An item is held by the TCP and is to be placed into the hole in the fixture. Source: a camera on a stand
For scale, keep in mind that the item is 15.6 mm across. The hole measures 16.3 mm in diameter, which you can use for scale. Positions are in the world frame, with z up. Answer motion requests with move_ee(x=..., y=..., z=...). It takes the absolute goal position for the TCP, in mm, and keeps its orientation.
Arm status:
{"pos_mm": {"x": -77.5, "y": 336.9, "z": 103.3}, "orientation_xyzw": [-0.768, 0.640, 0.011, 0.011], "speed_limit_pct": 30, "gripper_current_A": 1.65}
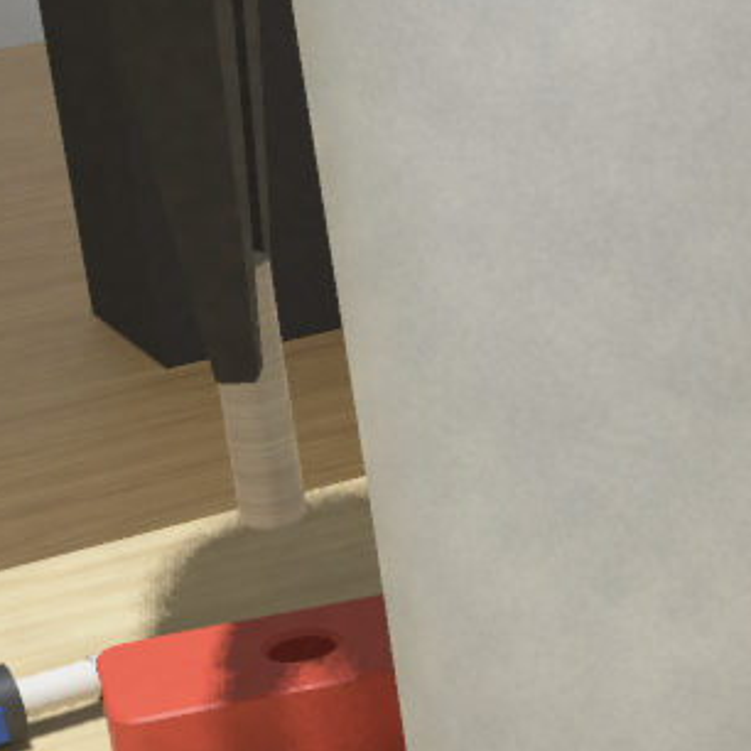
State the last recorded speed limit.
30%
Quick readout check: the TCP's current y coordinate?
336.9 mm
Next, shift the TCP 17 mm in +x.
move_ee(x=-60.5, y=336.9, z=103.3)
